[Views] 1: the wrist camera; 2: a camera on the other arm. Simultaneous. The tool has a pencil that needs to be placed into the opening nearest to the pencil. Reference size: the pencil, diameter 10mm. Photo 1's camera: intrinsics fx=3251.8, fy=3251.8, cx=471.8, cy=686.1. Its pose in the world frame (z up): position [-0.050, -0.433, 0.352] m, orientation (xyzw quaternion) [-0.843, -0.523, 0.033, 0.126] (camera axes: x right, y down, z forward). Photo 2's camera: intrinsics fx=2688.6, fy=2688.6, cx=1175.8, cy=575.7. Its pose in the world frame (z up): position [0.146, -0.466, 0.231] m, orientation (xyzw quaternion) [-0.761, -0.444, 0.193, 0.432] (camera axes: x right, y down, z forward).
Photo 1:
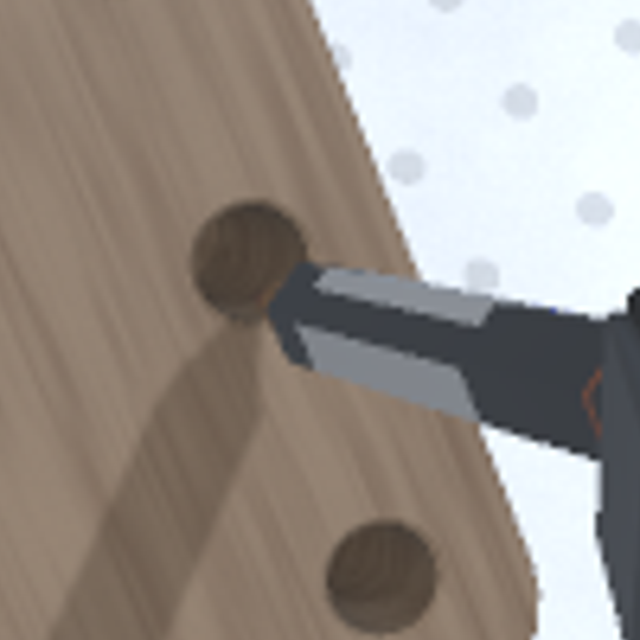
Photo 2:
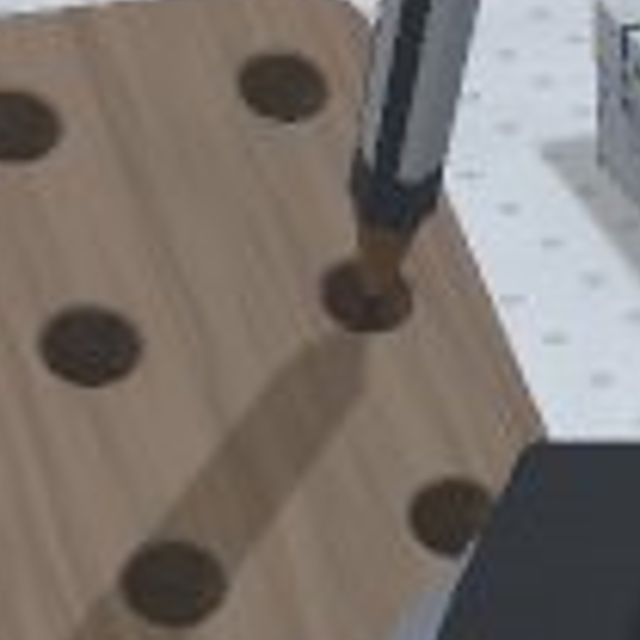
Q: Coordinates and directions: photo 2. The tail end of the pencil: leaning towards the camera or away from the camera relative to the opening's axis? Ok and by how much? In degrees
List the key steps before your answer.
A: Leading end at [369, 314]
50 mm back along its center line: [421, 45]
If it were straight, that would be at [411, 53]
The difference has a component of 9.8 px away from the camera
At about 7.15 px/mm, that's 9.8 / 7.15 = 1.4 mm
Its tail end leans asin(1.4 / 50) = 2° that way, so its leading end points towards the camera
So: away, 2 degrees

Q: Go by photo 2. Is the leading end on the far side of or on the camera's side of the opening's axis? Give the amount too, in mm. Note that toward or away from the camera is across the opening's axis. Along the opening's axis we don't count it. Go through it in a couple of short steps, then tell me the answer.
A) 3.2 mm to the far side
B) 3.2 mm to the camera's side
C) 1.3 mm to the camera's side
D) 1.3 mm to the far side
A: Photo 2: leading end at [369, 314], opening at [368, 293]
Photo 1: leading end at [258, 299], opening at [254, 264]
Let g be the gap along the axis, d the offset away from photo 2's camera, and s the offset to the right in photo 2
s ≈ 0.5 mm
In photo 2 it looks -2.5 mm out along the axis: 0.58 g + 0.82 d = -2.5
In photo 1 it looks 2.9 mm across the axis (down is positive): -0.96 d - 0.3 s = 2.9
Solving: g = 0.2 mm, d = -3.2 mm
So: B
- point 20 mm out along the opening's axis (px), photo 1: [304, 282]
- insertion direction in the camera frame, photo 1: [-0.28, -0.20, 0.94]
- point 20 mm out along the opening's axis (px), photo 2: [383, 196]
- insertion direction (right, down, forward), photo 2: [-0.33, 0.48, 0.81]
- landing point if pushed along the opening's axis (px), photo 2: [369, 315]
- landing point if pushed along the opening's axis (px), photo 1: [258, 298]
